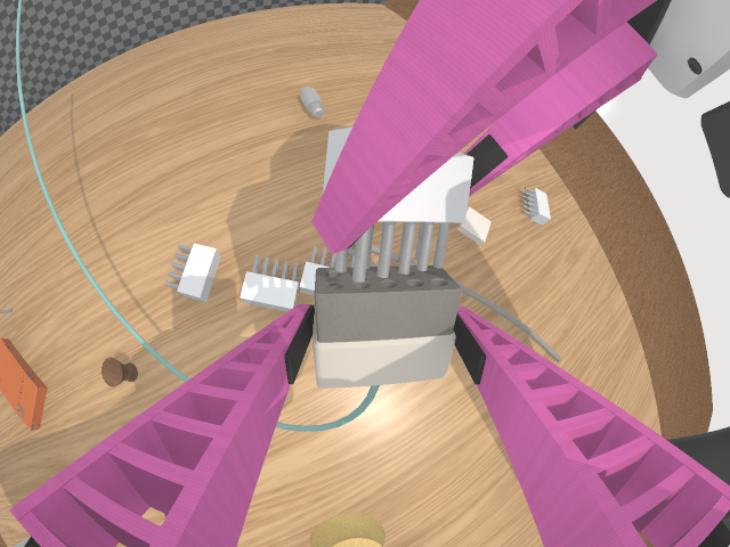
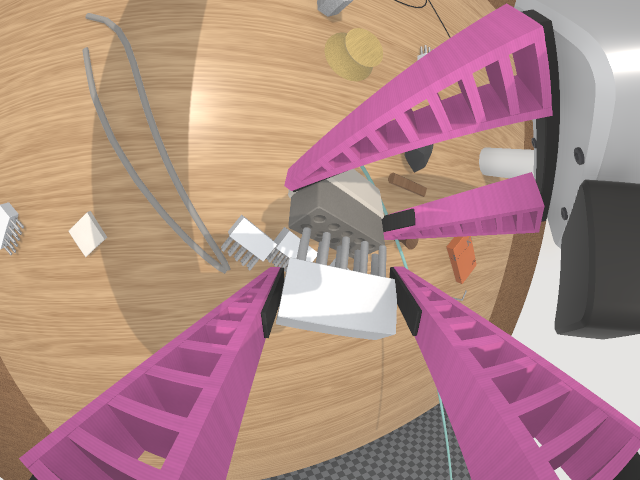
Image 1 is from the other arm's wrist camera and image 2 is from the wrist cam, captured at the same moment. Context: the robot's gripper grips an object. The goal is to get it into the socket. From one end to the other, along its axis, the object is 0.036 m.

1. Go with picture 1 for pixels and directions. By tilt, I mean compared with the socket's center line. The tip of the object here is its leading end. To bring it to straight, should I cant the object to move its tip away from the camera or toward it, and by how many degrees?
Tip away from the camera, 6°
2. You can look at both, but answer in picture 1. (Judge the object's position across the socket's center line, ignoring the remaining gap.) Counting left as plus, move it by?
2 mm
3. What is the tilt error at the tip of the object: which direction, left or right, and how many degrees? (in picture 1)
Left, 4°
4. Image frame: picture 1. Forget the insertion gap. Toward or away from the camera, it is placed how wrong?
Too much toward the camera
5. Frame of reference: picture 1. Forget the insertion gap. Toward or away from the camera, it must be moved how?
Away from the camera
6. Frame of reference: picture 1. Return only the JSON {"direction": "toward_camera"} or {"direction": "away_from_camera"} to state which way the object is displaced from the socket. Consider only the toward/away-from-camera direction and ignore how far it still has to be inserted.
{"direction": "toward_camera"}
